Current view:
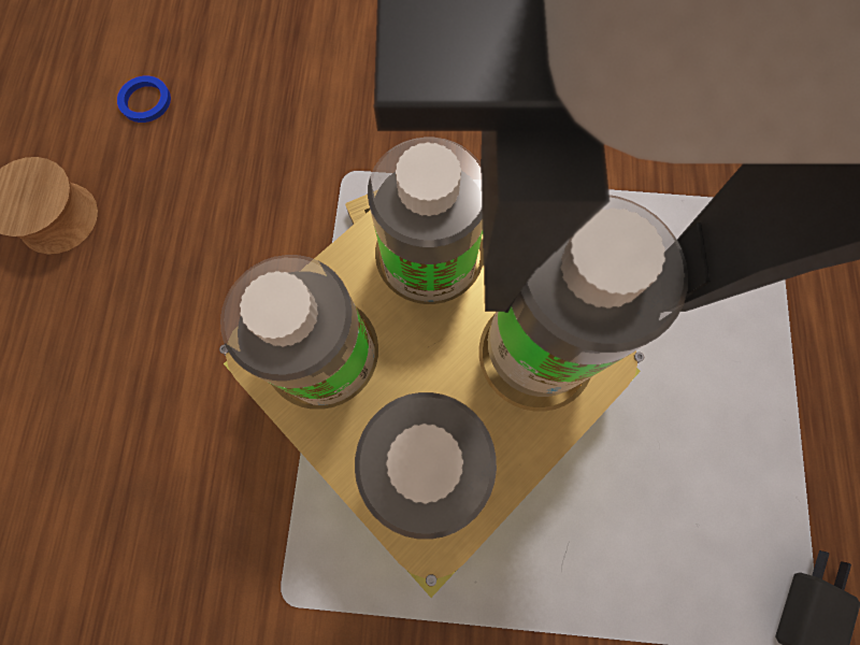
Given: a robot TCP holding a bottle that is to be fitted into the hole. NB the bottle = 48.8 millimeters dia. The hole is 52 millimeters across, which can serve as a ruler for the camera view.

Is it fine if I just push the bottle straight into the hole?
Not yet. Move the bottle 1.6 mm down in the image. Then slide it straight in.
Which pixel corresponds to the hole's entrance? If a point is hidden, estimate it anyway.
(536, 353)
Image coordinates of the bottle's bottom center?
(539, 344)
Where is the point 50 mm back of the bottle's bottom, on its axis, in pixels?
(564, 314)
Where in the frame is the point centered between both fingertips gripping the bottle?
(581, 287)
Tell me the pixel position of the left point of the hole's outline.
(482, 353)
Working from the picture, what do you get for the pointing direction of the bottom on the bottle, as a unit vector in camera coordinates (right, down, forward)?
[0.02, 0.27, 0.96]
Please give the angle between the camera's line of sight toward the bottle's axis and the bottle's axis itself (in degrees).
17°
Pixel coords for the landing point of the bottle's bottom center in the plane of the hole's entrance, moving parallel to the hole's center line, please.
(535, 349)
